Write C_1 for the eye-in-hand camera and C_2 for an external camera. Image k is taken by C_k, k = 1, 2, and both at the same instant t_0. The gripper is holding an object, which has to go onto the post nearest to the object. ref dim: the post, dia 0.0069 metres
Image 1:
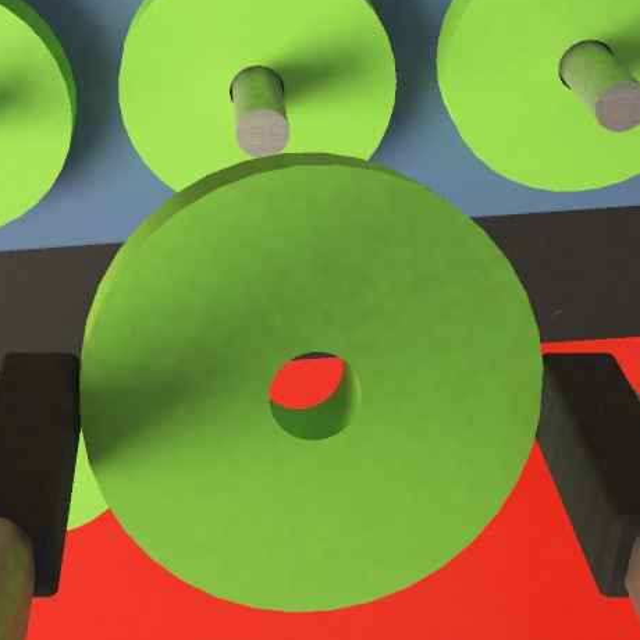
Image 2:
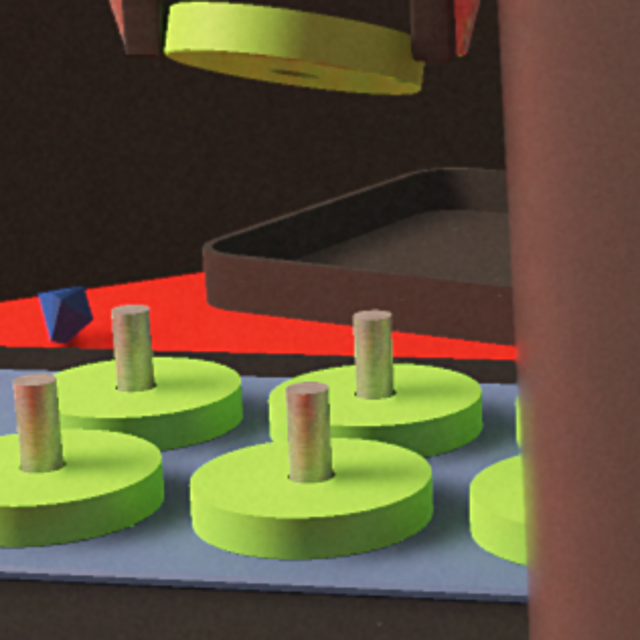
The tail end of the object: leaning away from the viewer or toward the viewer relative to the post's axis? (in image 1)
toward

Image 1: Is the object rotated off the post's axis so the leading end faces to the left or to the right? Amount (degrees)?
7° left

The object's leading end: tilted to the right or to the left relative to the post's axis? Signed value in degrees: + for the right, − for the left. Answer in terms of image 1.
-7

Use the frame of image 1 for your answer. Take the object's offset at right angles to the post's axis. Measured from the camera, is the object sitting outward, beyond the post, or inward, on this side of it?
Outward

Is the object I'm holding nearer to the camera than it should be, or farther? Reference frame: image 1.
It's farther than it should be.

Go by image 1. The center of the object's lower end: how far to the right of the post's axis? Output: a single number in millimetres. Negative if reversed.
0.5

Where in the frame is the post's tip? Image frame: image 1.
(262, 133)

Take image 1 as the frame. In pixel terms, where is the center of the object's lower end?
(300, 367)

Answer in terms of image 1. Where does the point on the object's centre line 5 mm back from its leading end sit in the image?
(310, 387)

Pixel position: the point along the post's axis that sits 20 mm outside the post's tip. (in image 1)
(272, 205)

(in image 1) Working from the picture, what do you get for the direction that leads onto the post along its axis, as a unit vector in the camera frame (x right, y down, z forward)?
[0.00, -0.44, 0.90]

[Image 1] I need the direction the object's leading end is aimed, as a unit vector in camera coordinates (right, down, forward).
[-0.08, -0.18, 0.98]

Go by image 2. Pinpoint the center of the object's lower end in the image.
(293, 73)

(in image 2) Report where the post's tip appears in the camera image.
(307, 387)

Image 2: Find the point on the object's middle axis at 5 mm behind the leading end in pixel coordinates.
(297, 40)

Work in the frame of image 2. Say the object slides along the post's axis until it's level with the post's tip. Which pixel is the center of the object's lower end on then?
(309, 389)

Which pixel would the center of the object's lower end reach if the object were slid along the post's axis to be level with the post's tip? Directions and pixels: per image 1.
(267, 138)
